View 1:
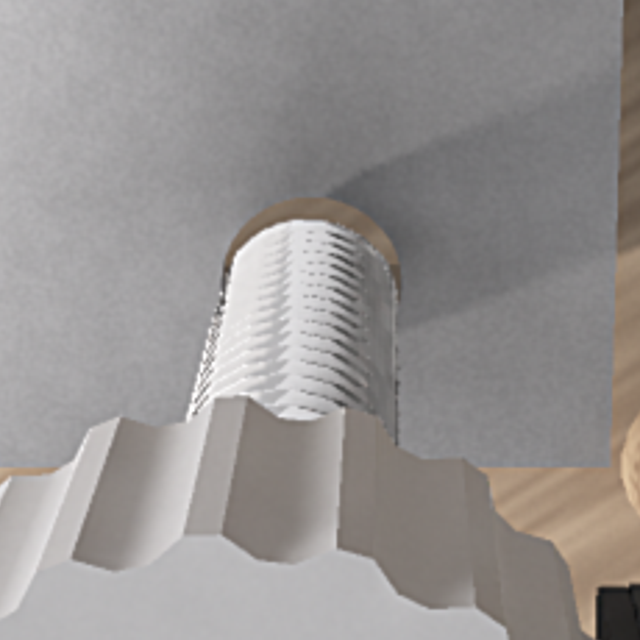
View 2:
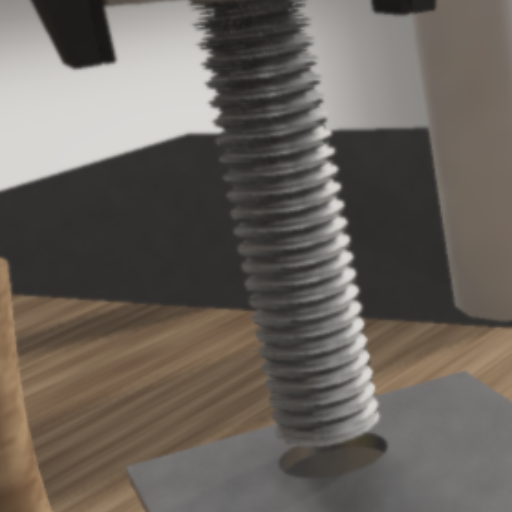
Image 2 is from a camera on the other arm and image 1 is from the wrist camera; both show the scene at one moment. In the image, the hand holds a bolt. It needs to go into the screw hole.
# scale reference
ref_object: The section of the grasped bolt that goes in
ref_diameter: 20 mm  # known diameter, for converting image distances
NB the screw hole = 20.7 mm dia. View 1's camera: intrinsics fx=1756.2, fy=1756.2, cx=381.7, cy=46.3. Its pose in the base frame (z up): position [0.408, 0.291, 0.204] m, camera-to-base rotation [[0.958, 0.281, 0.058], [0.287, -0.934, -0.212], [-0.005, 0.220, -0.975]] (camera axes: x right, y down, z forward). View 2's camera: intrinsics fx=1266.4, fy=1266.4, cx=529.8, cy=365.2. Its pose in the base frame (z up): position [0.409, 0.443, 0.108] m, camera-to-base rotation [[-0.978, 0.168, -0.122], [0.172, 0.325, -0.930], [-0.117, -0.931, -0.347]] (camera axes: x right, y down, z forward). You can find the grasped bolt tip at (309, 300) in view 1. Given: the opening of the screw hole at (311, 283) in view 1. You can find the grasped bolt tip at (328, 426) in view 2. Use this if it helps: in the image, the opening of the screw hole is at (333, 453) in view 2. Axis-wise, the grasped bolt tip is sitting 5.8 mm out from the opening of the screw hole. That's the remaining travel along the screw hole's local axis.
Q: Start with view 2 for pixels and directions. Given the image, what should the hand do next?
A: It's lined up and straight, so push it straight in.
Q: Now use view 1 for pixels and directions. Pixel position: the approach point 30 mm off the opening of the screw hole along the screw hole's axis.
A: (298, 391)
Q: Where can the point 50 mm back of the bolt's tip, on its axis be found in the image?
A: (281, 516)
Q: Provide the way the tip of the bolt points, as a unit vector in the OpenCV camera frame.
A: [0.01, -0.22, 0.98]
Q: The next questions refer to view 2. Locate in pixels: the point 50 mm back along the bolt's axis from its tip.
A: (278, 162)
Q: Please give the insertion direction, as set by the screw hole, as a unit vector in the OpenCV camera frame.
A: [0.12, 0.93, 0.35]
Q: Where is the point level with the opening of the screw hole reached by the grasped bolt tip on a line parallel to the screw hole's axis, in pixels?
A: (333, 454)
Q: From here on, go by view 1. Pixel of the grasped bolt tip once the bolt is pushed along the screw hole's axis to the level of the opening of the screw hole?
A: (311, 281)
